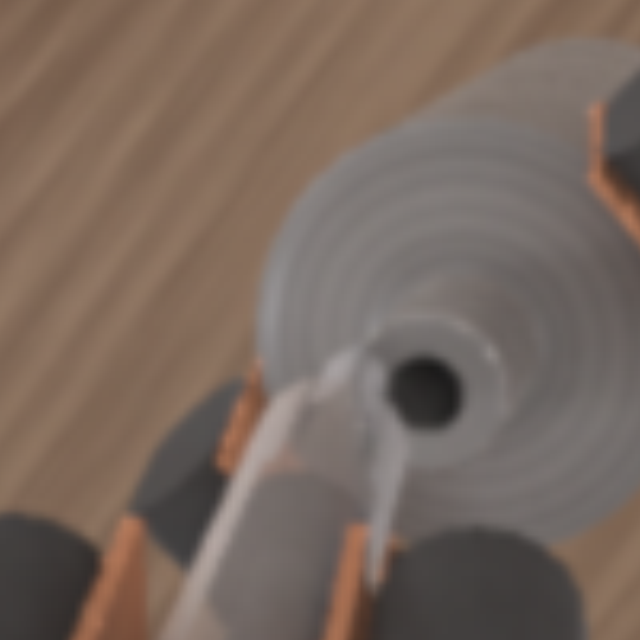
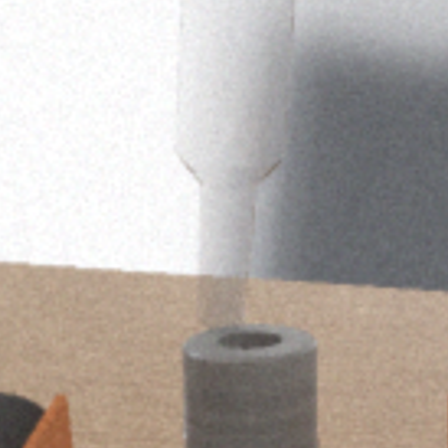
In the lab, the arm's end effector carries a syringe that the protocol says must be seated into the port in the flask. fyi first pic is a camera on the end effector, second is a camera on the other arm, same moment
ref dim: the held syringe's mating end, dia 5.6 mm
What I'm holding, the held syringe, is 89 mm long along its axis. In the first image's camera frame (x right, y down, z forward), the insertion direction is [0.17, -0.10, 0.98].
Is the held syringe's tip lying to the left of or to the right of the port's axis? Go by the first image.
Left
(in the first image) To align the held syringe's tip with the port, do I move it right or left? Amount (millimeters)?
Right, 5.4 mm
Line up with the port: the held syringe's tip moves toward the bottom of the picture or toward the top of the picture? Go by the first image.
Down
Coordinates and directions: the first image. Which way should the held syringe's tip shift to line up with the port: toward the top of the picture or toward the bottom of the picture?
Down
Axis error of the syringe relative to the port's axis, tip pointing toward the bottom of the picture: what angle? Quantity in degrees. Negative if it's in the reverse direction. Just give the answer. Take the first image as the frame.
-2
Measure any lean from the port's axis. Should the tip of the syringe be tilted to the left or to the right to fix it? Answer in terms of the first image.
The tip should be tilted to the right.
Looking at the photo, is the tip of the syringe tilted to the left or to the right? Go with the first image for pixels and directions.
To the left.
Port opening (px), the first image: (425,394)
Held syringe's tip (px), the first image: (355,377)
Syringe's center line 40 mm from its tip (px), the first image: (287,573)
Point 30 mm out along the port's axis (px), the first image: (327,513)
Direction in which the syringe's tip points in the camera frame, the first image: [0.03, -0.15, 0.99]
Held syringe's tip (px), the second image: (221,321)
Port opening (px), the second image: (250,340)
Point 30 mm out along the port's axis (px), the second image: (245,20)
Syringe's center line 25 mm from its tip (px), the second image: (234,70)
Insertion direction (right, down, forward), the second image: [-0.01, 0.99, 0.13]
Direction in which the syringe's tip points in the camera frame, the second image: [-0.09, 0.96, 0.25]
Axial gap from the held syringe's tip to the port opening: 0.7 mm
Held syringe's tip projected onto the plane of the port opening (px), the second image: (221,328)
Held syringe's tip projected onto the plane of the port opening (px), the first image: (357,375)
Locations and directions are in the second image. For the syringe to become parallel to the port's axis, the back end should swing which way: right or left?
Left
